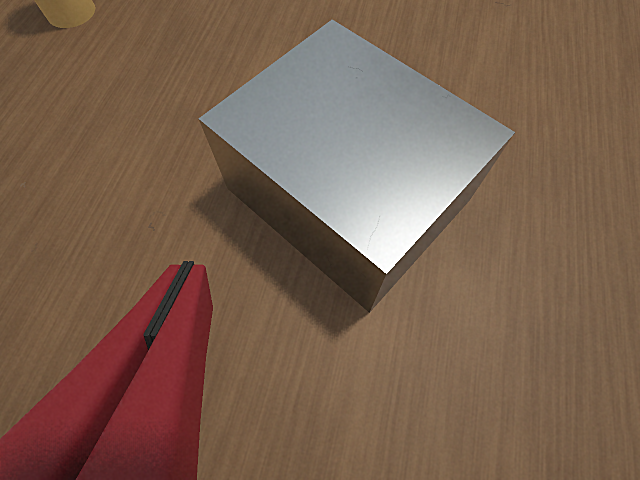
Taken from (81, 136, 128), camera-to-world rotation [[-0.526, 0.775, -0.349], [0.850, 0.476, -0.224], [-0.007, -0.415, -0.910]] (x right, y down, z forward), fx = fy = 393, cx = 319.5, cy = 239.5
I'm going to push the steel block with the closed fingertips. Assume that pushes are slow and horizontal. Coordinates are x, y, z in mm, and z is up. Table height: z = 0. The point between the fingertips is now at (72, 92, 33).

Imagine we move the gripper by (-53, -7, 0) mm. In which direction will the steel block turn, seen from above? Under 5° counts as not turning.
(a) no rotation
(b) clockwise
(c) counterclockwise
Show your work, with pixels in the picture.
The push goes from (193, 283) to (285, 130).
In the picture, it goes mostly up.
The center of mass is at (350, 164). Projected to the push's height, it's at (353, 137).
The push's line passes left of the center of mass.
Pushing up, left of the center of mass, turns it clockwise.
Answer: b

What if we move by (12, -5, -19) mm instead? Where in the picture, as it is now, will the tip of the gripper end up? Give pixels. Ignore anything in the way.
(174, 328)

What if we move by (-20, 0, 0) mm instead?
(240, 223)
